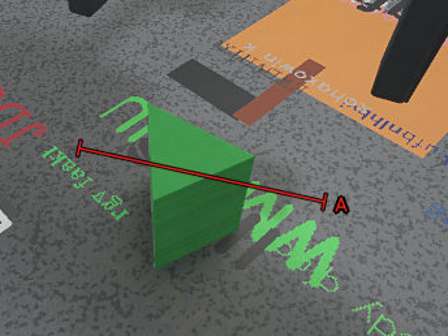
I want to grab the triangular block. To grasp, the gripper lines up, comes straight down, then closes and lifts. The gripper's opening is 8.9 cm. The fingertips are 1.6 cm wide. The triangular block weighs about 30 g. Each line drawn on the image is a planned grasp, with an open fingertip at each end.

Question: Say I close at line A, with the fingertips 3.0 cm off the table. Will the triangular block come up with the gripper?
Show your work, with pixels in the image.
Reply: Open fingertips: [79, 148] and [324, 201]
Way in: clear.
The fingers overlap it by 1.4 cm from their tips.
Width at the pads: 3.7 cm
Once gripped, the pads press on it about 10° from head-on.
Weight: about 30 g
Center of mass: [182, 190], 0.5 cm horizontally from the middle of where it's gripped
The pads can hold that.
Answer: Yes
